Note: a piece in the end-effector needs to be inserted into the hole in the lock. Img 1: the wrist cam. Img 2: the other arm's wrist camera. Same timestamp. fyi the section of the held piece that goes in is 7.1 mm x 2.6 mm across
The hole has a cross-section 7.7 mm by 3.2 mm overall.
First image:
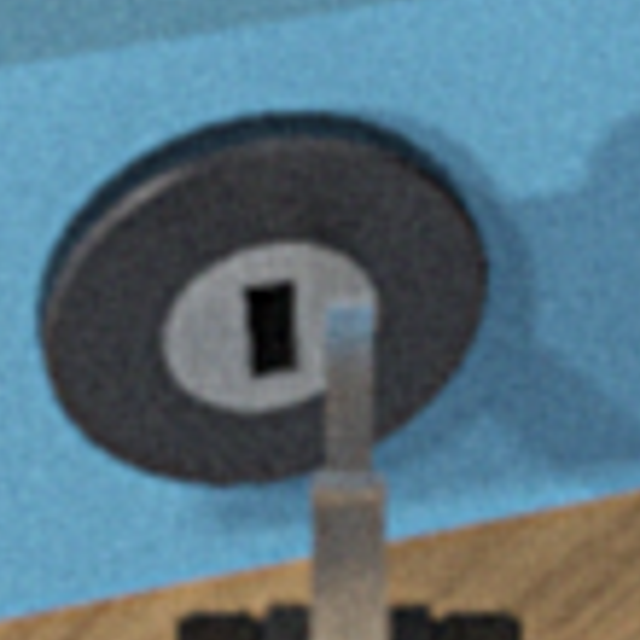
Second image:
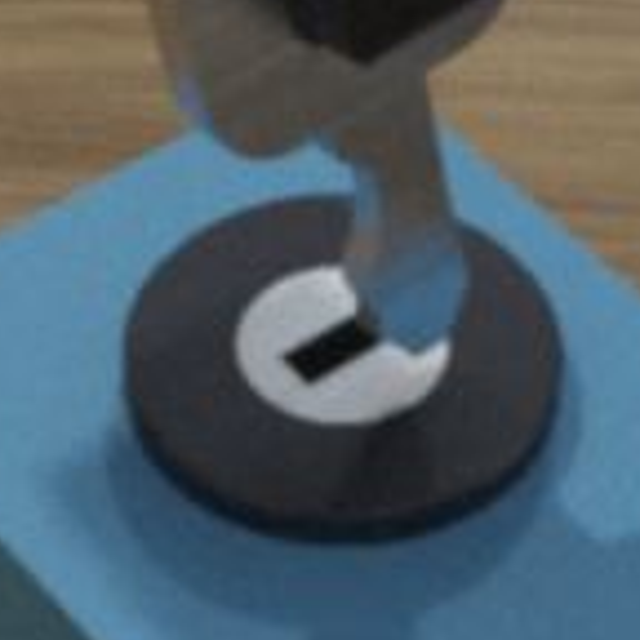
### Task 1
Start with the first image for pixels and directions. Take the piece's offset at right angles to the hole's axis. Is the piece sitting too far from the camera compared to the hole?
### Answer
No

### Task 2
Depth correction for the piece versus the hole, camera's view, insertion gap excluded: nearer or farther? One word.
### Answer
farther

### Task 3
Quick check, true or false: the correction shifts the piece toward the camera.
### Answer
False

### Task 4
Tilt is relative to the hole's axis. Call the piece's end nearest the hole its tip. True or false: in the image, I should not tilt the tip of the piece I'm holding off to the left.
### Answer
False

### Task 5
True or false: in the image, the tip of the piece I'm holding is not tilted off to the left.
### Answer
True

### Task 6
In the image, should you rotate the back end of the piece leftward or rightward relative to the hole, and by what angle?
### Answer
Rightward, 15°

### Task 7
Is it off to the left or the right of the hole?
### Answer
right
